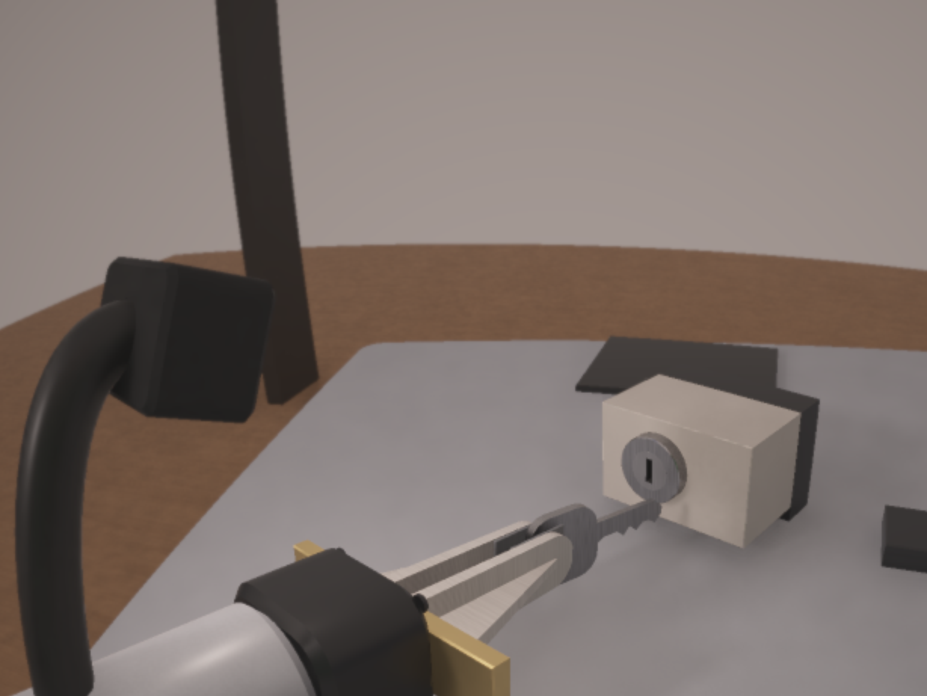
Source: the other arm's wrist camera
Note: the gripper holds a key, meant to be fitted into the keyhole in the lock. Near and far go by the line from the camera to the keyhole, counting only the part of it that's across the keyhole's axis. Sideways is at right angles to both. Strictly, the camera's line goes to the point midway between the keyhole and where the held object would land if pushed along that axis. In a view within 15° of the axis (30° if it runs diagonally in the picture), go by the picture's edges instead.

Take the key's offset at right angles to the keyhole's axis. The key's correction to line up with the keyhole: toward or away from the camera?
Away
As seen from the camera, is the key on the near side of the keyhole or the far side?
near
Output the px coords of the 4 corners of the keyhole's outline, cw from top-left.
(646, 458), (652, 460), (652, 483), (645, 481)
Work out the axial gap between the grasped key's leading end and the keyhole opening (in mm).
7 mm
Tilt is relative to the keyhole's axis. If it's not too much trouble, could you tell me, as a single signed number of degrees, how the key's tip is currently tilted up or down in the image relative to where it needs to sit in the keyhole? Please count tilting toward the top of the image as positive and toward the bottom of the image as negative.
-10°
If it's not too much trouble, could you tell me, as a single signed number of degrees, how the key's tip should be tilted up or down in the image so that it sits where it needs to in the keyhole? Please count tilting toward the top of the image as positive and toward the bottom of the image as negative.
+10°
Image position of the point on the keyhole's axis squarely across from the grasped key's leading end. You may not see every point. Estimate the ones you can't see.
(636, 478)
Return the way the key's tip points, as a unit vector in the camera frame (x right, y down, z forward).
[0.83, -0.29, 0.48]
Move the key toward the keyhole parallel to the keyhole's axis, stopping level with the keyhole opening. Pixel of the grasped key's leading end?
(671, 499)
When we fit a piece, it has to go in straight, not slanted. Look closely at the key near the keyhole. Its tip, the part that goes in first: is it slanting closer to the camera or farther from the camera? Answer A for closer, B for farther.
A
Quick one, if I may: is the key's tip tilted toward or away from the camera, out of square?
Toward
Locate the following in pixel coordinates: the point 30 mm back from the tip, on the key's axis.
(589, 535)
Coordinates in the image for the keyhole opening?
(649, 470)
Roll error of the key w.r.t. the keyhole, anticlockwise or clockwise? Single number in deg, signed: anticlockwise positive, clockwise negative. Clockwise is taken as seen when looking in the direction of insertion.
1
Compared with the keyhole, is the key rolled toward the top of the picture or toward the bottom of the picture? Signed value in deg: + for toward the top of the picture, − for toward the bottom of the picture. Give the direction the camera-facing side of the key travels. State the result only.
1
